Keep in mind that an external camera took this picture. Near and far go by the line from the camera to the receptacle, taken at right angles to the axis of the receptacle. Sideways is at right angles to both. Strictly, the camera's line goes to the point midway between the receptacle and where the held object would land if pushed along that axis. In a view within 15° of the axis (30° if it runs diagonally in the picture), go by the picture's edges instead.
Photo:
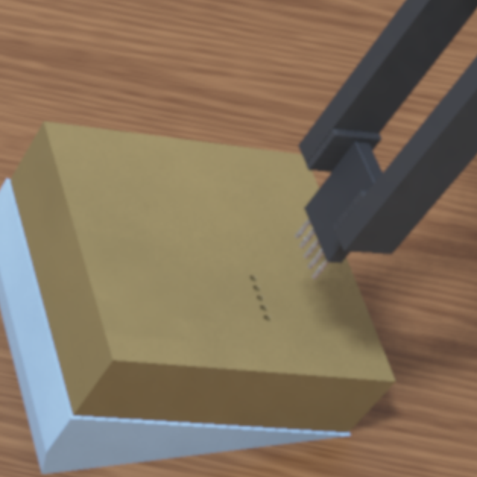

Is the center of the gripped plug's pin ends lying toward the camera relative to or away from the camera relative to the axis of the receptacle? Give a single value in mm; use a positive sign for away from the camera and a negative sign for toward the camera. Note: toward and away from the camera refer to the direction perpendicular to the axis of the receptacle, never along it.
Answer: -5.7
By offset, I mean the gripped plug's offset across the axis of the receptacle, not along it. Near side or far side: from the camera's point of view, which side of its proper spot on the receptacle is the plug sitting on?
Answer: Near side
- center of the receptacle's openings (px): (260, 297)
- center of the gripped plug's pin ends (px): (305, 256)
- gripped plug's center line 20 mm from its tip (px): (344, 207)
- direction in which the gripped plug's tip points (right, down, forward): [-0.33, 0.59, 0.74]
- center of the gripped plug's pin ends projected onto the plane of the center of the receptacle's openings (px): (259, 314)
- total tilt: 0°
